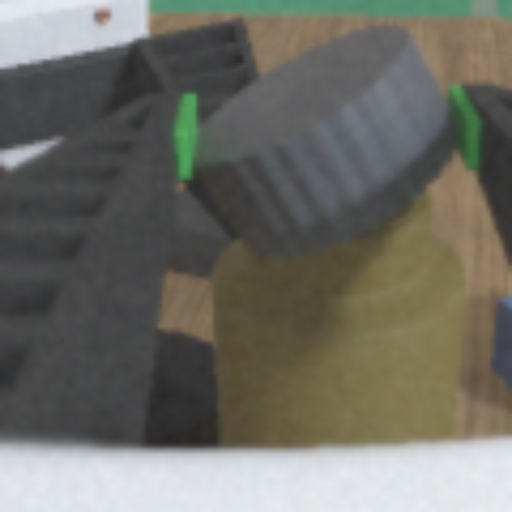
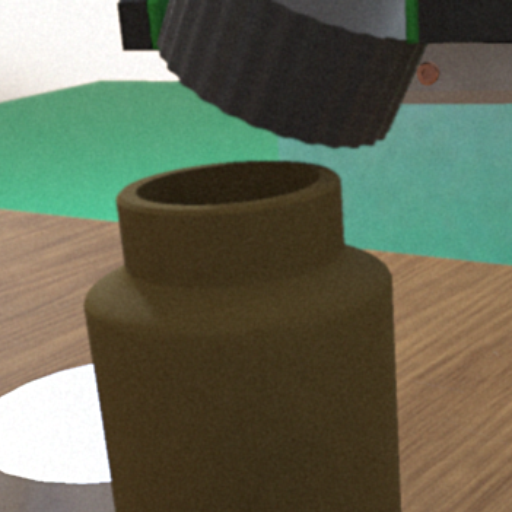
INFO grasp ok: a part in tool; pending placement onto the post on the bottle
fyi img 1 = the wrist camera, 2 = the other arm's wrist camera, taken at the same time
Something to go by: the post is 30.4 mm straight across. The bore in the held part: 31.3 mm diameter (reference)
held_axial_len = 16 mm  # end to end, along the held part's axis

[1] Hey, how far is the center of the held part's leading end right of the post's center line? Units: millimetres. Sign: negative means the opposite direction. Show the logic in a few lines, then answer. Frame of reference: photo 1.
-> Lower end at [350, 182], post at [339, 196]
Gap along the axis ≈ 10.4 mm
Pushed straight on, it lands at [349, 245]
Its miss has a component of 10.8 px right
Scale that way ≈ 6.45 px/mm
Offset = 10.8 / 6.45 = 1.7 mm
=> 1.7
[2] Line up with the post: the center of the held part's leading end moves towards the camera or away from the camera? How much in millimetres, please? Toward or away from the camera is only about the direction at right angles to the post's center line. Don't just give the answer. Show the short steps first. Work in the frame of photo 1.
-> Photo 1: lower end at [350, 182], post at [339, 196]
Photo 2: lower end at [275, 83], post at [227, 182]
Let g be the gap along the axis, d the offset away from photo 1's camera, and s the offset to the right in photo 1
s ≈ 1.7 mm
In photo 1 it looks 2.0 mm out along the axis: 0.9 g + 0.43 d = 2.0
In photo 2 it looks 13.2 mm out along the axis: 0.98 g - 0.17 d + 0.11 s = 13.2
Solving: g = 10.3 mm, d = -17.0 mm
=> away, 17.0 mm
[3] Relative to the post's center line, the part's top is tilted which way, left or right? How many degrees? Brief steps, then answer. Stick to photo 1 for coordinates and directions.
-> Lower end at [350, 182]
10 mm back along its center line: [317, 125]
If it were straight, that would be at [350, 117]
The difference has a component of 33.5 px left
At about 7.14 px/mm, that's 33.5 / 7.14 = 4.7 mm
Its top leans asin(4.7 / 10) = 28° that way, so its lower end points right
=> left, 28°
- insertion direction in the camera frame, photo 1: [0.03, 0.97, 0.24]
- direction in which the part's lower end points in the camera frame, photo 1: [0.50, 0.85, 0.17]
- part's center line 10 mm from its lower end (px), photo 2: [300, 16]
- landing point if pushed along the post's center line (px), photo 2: [281, 156]
